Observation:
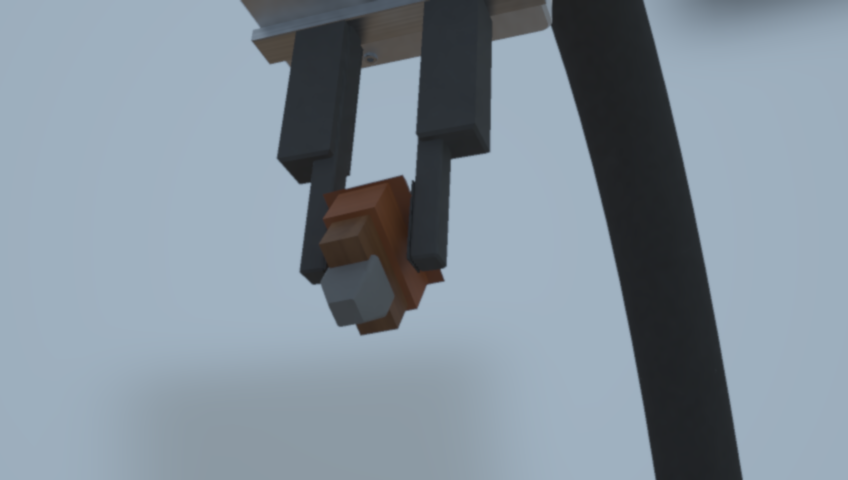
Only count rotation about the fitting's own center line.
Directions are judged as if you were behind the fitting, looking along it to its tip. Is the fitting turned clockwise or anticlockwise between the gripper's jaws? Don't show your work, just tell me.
Clockwise
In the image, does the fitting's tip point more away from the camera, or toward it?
Toward
